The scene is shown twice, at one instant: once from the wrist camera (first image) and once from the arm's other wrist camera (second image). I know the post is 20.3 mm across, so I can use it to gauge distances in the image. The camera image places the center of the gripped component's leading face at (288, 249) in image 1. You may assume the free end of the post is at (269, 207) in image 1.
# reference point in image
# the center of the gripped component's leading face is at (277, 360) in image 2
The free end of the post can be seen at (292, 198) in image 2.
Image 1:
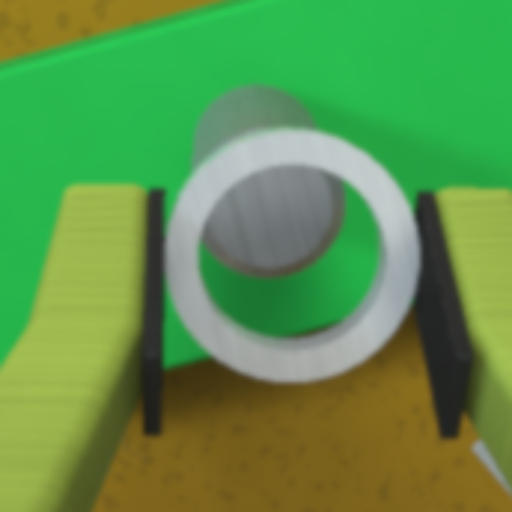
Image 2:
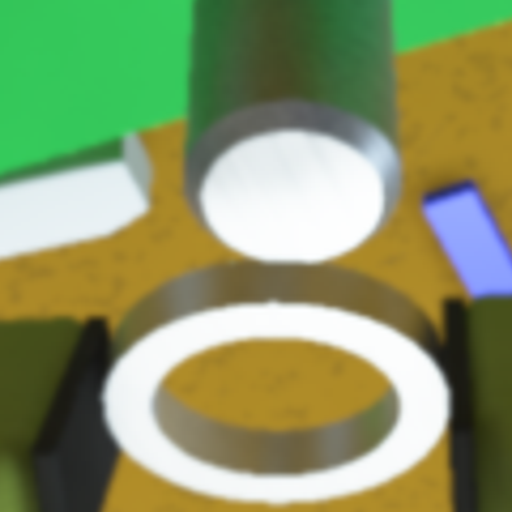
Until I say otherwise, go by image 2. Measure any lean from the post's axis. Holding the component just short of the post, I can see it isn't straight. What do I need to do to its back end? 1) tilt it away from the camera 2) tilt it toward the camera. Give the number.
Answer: 2
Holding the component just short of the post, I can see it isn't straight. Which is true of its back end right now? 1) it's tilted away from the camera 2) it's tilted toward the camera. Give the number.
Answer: 1
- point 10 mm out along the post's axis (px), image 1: (273, 226)
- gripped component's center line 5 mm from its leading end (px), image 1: (292, 257)
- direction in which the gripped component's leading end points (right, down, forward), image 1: [0.00, -0.06, 1.00]
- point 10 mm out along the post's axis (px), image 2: (292, 277)
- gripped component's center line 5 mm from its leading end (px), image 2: (277, 409)
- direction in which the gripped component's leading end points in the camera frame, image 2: [-0.03, -0.79, 0.61]
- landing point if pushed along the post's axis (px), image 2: (279, 198)
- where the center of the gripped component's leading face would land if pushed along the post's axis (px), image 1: (278, 208)
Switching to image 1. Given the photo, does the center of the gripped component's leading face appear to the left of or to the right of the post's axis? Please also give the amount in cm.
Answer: right, 0.1 cm
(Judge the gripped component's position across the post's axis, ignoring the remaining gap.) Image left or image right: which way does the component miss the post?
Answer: Image right
